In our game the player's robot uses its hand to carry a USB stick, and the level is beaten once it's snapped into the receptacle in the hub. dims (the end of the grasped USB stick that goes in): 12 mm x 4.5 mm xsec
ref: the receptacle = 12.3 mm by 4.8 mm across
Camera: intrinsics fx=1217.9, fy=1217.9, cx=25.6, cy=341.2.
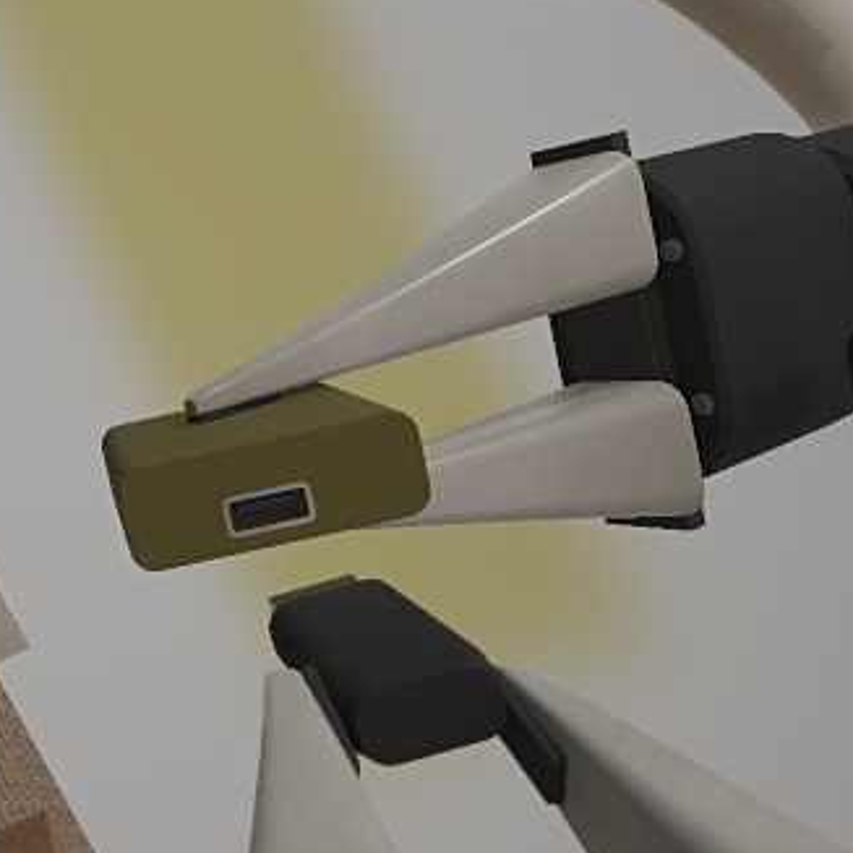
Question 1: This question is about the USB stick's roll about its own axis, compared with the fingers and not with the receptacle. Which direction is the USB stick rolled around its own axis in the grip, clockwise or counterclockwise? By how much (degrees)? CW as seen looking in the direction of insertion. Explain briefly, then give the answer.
Across its tip, its midline runs from (271, 613) to (356, 589)
Square in the fingers, that would run from (269, 602) to (358, 600)
So it's rolled about 15° counterclockwise
Answer: 15° counterclockwise

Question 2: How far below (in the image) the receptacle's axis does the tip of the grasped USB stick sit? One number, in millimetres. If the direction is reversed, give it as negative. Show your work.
Tip at (313, 601), receptacle at (268, 509)
Gap along the axis ≈ 26.7 mm
Pushed straight in, it lands at (276, 556)
Its miss has a component of 46.9 px down in the image
Scale that way ≈ 6.29 px/mm
Offset = 46.9 / 6.29 = 7.5 mm
Answer: 7.5

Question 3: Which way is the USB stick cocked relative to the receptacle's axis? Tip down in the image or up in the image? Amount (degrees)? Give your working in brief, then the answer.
Tip at (313, 601)
50 mm back along its center line: (428, 714)
If it were straight, that would be at (429, 740)
The difference has a component of 25.7 px up in the image
At about 10.37 px/mm, that's 25.7 / 10.37 = 2.5 mm
Its rear end leans asin(2.5 / 50) = 3° that way, so its tip points down in the image
Answer: 3° down

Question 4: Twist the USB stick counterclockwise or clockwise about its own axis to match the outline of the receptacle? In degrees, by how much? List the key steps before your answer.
Across its tip, its midline runs from (271, 613) to (356, 589)
Matched to the receptacle, that would run from (270, 610) to (357, 591)
So it's rolled about 3° counterclockwise
Answer: 3° clockwise

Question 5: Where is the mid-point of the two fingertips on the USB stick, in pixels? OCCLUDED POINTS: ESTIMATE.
(394, 684)

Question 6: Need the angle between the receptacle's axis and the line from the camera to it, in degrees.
15

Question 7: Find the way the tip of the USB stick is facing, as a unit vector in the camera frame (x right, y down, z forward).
[0.02, 0.00, 1.00]
